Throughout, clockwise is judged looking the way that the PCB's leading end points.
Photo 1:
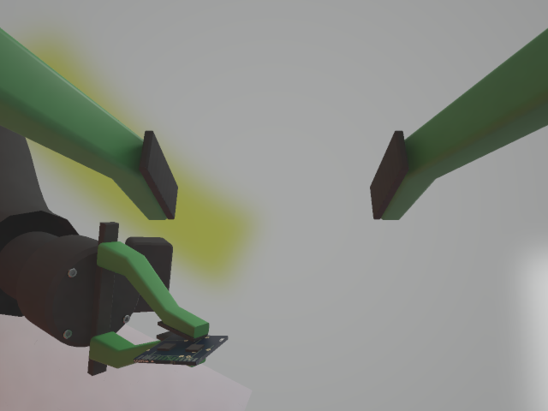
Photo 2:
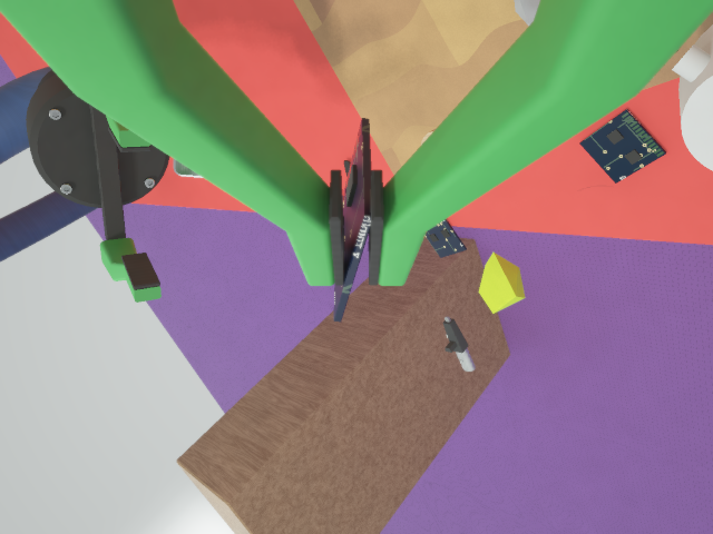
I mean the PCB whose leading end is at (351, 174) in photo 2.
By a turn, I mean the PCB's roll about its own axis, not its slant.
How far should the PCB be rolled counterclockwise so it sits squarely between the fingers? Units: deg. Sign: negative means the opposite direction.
12

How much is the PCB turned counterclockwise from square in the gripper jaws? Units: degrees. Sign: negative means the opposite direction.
-12
